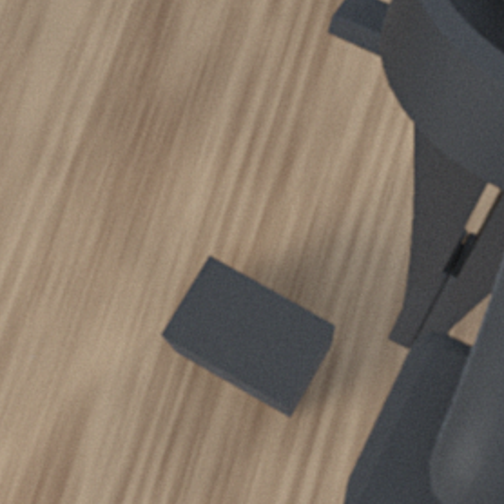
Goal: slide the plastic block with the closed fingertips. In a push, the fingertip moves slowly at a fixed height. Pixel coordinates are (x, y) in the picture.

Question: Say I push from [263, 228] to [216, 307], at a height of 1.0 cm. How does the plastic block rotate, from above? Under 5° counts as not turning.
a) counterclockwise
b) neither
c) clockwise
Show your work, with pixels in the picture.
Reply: In the picture, it goes mostly down.
The center of mass is at [251, 339]. Projected to the push's height, it's at [253, 345].
The push's line passes left of the center of mass.
Pushing down, left of the center of mass, turns it counterclockwise.
Answer: a
